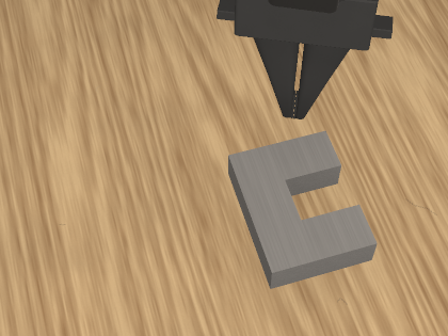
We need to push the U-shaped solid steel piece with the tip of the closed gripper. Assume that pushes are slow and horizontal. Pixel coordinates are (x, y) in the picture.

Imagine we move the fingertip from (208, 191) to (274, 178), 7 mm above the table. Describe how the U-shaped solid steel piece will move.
It slides, and turns clockwise by about 30° (seen from above).

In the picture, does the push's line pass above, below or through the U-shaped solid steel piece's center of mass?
Above it

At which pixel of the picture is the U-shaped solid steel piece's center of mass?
(293, 208)

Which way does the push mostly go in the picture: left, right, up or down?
right
